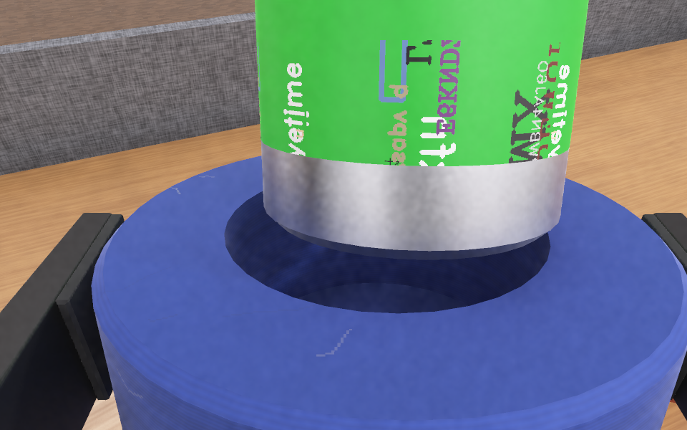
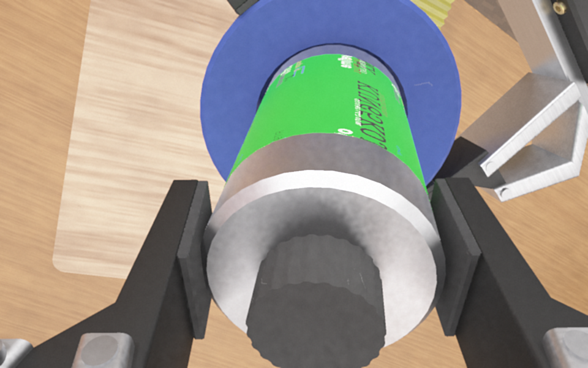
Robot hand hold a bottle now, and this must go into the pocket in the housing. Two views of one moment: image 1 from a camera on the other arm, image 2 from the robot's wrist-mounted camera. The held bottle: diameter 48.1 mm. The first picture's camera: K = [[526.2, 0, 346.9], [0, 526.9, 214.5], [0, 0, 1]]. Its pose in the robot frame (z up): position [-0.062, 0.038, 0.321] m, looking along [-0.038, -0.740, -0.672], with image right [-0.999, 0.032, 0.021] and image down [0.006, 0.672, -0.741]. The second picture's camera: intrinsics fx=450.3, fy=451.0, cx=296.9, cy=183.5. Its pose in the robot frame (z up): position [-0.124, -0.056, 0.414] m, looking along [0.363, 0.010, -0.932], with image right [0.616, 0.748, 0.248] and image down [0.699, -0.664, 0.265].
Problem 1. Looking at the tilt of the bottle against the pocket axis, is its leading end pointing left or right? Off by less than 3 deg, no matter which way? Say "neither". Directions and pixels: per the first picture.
neither
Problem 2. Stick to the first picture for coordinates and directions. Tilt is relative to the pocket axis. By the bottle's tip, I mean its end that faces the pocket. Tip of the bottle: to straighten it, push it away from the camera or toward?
Away
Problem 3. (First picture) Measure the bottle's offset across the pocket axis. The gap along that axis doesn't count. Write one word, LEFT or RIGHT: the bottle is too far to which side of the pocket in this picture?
RIGHT
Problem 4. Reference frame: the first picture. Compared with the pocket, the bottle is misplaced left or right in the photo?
Right
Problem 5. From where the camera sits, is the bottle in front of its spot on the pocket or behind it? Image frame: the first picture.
in front
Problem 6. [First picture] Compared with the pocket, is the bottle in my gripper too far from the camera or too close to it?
It's too close to the camera.
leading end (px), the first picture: (407, 211)
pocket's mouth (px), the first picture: (384, 221)
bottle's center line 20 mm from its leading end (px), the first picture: (412, 90)
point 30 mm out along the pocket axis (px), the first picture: (390, 44)
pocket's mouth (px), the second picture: (331, 121)
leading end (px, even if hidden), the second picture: (332, 112)
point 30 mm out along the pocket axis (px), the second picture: (339, 154)
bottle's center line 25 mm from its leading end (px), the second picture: (329, 144)
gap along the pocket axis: 3.1 mm
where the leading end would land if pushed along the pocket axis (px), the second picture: (331, 109)
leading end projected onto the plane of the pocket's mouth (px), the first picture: (406, 227)
